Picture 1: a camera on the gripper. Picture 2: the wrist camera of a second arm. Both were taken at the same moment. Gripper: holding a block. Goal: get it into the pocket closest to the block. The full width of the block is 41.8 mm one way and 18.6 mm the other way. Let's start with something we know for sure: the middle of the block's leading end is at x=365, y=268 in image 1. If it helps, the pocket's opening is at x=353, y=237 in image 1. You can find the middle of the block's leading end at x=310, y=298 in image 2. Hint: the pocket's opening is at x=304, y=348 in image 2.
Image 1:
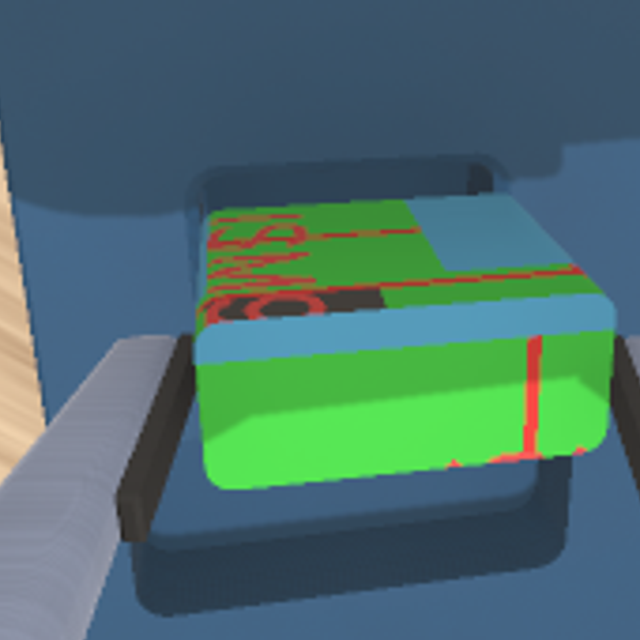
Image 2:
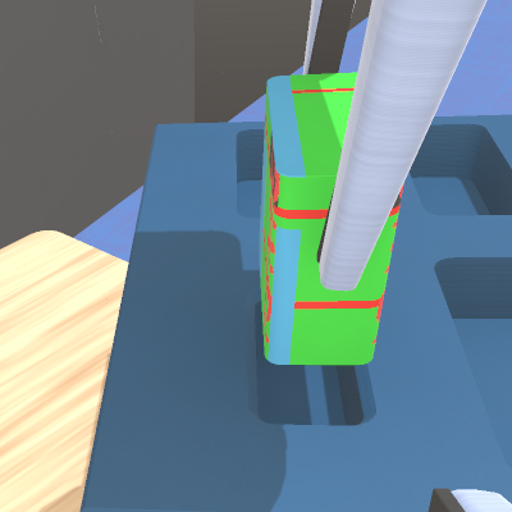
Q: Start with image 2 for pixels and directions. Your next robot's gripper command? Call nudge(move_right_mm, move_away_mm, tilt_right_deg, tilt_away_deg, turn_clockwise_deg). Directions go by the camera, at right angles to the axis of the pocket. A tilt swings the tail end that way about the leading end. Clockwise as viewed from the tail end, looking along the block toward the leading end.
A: nudge(0.0, 0.0, 0, 1, 0)
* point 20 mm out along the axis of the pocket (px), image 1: x=375, y=291
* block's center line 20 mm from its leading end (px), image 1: x=389, y=331
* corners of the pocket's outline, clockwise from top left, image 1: x=197, y=181, x=498, y=165, x=493, y=288, x=207, y=310
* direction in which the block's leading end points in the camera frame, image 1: [-0.18, -0.36, 0.92]
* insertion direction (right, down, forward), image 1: [-0.19, -0.36, 0.91]
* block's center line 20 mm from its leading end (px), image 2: x=320, y=201
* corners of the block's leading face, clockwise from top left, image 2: x=258, y=244, x=347, y=242, x=375, y=365, x=265, y=365
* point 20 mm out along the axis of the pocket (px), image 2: x=314, y=260
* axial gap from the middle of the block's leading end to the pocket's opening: 12.0 mm
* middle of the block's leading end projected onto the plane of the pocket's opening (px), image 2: x=304, y=348
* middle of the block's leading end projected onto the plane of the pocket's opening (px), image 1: x=353, y=237
